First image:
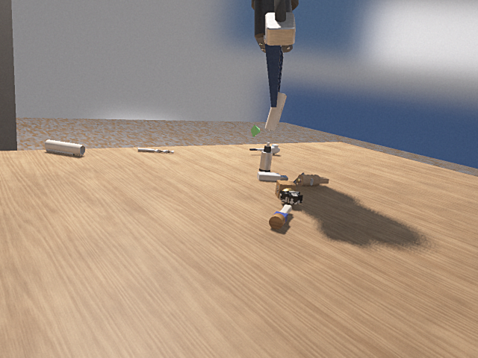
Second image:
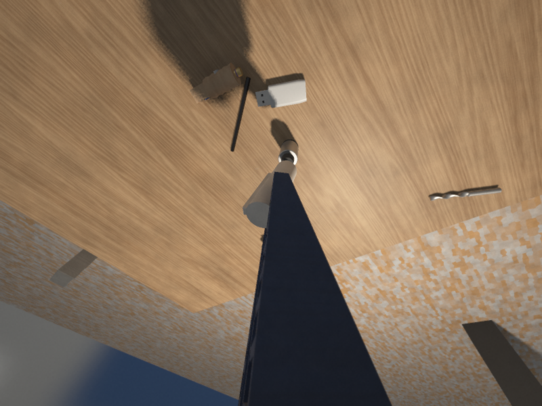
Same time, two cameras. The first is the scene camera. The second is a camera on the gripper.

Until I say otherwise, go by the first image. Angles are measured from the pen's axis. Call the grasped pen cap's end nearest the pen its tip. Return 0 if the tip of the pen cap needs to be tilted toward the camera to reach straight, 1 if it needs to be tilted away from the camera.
0
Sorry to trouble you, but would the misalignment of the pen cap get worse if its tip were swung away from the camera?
Yes
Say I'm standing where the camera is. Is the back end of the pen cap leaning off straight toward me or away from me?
Toward
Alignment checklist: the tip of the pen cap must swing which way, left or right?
right
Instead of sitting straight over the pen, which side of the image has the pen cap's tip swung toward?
Left
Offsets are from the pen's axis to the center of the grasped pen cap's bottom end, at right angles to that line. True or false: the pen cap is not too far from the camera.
True
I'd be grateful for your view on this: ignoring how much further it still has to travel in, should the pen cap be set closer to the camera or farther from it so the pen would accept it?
farther
